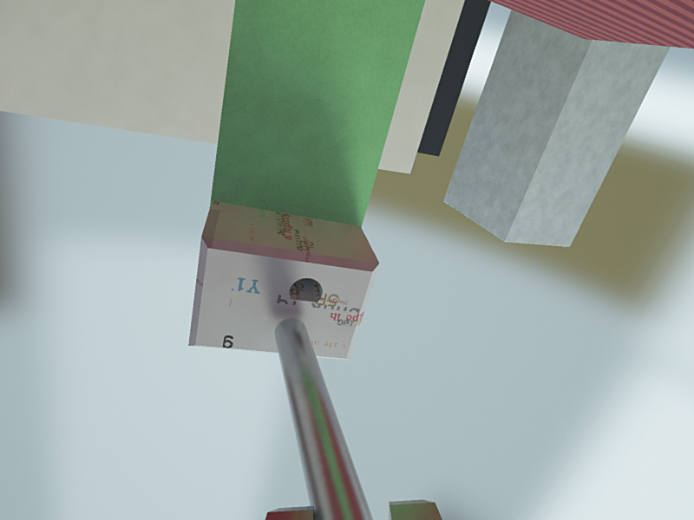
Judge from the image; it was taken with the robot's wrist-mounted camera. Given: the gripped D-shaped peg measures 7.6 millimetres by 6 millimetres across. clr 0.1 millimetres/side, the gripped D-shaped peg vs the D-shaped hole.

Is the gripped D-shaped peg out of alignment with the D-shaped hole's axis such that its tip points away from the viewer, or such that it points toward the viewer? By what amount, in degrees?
Away, 7 degrees

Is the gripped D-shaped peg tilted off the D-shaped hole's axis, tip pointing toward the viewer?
No

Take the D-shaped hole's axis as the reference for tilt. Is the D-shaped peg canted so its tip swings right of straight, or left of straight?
Left

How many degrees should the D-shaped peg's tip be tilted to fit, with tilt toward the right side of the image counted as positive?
5°
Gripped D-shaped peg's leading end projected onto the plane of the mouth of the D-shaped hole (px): [290, 326]
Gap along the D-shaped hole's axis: 2.3 mm

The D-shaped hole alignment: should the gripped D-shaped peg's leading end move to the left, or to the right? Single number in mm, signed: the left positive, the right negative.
-4.8

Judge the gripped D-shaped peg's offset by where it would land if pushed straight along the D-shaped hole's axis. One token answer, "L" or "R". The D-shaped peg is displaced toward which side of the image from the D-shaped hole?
L
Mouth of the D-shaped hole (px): [305, 292]

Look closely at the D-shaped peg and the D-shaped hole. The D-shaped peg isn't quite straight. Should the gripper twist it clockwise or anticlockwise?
clockwise

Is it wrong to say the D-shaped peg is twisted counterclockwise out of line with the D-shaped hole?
No
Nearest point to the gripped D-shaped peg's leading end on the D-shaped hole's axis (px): [306, 297]
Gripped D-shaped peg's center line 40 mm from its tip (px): [325, 457]
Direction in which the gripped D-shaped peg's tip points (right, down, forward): [-0.25, -0.34, 0.91]

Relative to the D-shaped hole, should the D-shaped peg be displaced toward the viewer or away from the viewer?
Toward the viewer
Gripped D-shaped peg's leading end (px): [290, 332]
